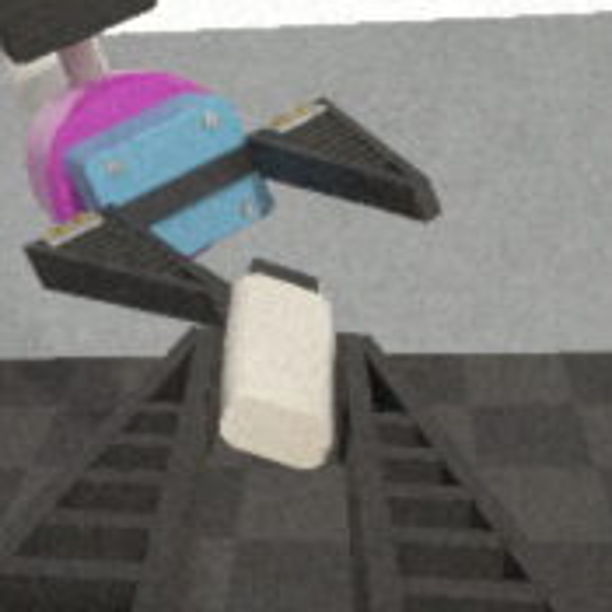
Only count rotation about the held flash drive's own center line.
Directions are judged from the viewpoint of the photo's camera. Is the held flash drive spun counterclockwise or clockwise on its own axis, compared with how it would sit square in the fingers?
Clockwise

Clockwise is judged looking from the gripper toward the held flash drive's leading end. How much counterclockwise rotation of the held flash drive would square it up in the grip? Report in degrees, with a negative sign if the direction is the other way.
18

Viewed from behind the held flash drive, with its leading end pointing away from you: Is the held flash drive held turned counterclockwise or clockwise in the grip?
Clockwise

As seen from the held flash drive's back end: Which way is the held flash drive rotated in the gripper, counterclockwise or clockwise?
Clockwise
